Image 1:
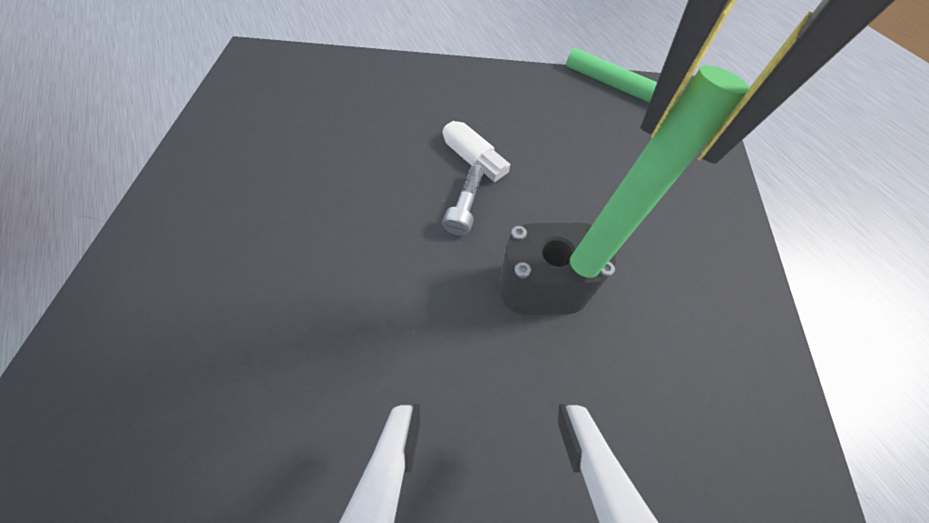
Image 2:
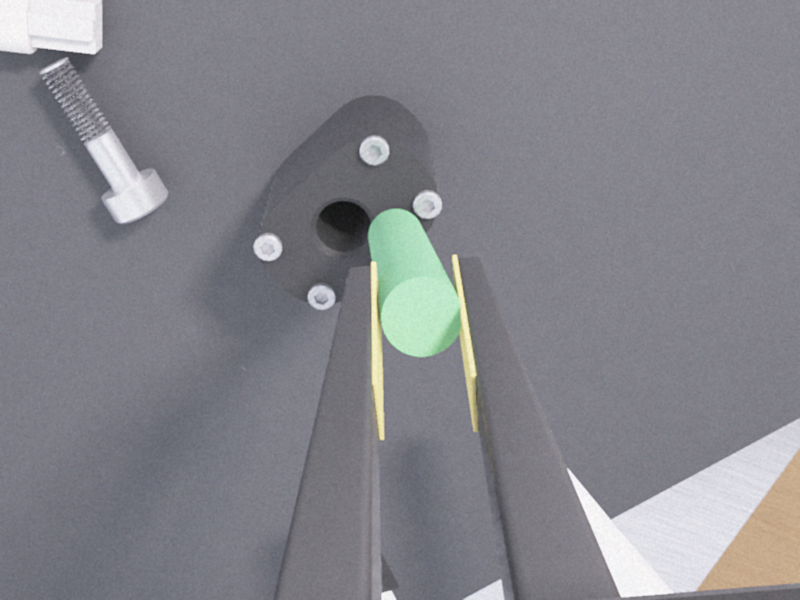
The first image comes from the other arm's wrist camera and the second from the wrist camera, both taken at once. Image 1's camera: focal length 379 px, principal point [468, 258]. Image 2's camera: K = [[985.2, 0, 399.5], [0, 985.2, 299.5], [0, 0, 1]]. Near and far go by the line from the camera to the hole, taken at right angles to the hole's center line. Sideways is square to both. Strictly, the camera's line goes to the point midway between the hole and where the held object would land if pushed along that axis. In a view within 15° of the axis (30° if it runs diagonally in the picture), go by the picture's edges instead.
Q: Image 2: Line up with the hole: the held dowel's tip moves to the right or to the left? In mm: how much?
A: 12 mm left
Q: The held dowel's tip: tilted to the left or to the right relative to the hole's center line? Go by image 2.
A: left
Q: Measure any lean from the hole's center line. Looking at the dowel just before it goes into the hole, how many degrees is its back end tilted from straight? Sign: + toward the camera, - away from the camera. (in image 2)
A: +14°
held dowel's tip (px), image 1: [584, 264]
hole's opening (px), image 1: [558, 251]
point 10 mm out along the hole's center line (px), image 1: [563, 239]
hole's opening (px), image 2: [343, 228]
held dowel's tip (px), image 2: [395, 236]
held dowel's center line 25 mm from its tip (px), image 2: [402, 256]
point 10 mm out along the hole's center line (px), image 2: [342, 246]
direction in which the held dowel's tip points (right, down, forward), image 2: [-0.06, -0.22, 0.97]
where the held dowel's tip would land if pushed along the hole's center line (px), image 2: [395, 229]
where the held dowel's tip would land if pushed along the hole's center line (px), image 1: [582, 269]
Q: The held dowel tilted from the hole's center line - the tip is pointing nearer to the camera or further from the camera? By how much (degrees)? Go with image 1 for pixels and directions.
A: 13° nearer
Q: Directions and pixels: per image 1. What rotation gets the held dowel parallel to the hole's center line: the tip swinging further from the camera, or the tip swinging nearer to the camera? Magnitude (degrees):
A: 13° further
